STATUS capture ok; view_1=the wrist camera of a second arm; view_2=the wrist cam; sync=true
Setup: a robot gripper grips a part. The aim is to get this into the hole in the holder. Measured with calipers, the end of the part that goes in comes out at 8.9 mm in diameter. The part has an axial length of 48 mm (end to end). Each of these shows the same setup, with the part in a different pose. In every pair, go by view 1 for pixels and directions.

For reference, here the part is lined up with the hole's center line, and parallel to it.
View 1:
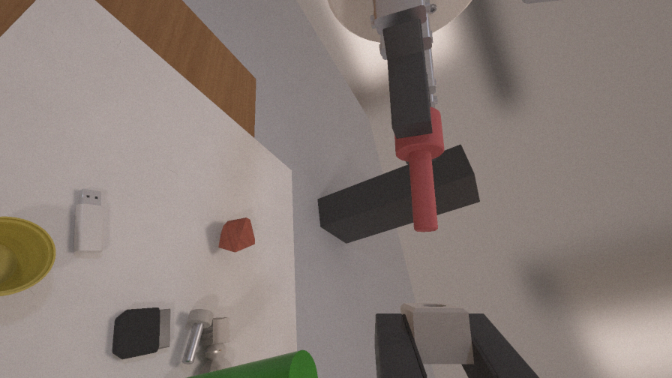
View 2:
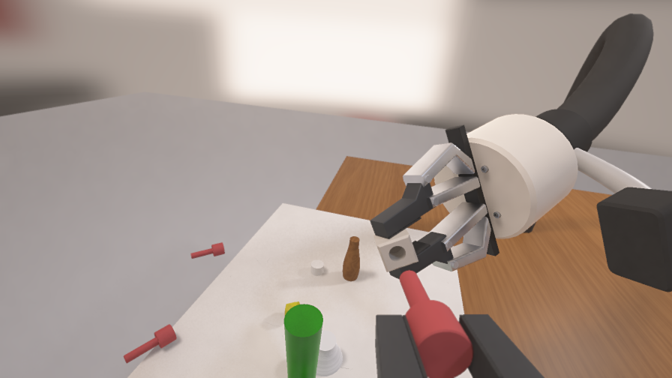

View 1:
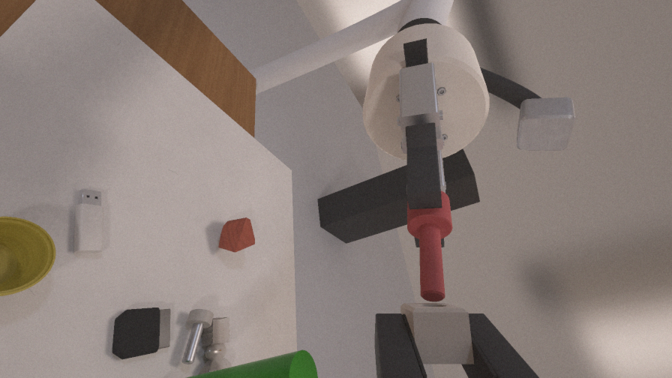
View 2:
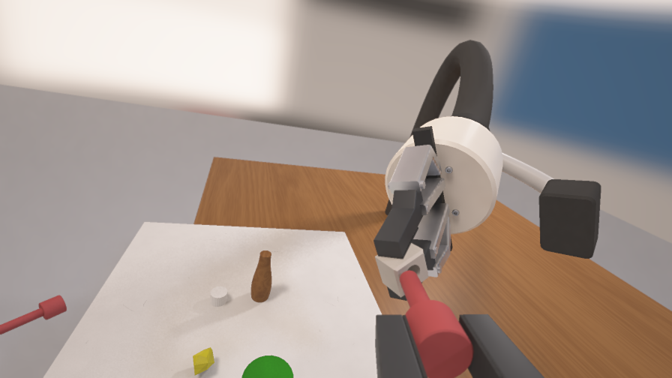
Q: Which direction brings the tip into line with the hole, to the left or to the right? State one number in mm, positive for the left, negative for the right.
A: 0.4
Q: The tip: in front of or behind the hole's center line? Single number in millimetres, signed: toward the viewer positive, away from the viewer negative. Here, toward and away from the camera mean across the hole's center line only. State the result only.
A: -4.9
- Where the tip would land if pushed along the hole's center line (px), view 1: [433, 304]

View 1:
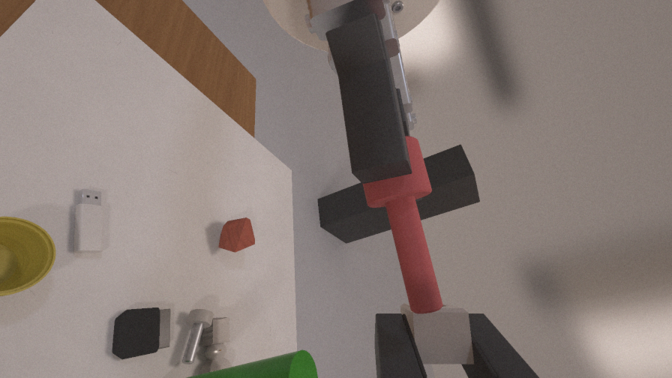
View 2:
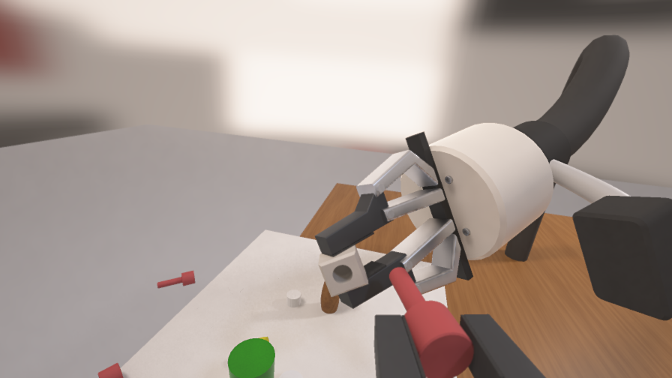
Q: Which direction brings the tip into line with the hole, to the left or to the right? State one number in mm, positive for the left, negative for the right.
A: -1.6
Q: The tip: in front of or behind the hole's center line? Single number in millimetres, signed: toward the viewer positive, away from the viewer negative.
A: 26.2
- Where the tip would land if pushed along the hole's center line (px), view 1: [427, 314]
